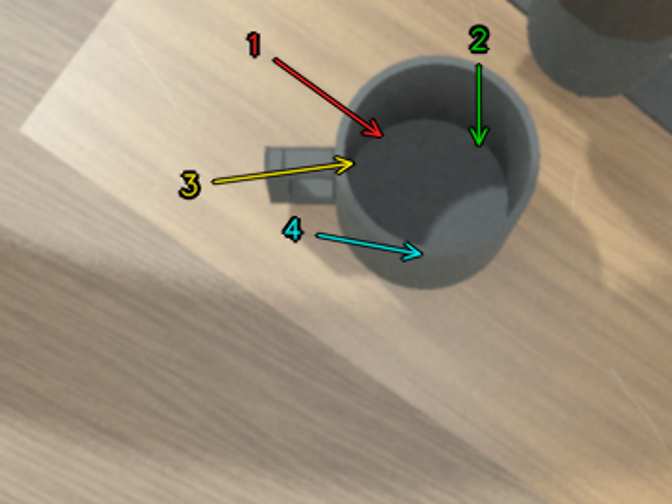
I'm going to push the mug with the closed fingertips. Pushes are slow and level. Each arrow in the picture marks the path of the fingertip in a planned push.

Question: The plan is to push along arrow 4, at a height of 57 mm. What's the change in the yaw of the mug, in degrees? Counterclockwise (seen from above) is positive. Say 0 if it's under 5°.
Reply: 28
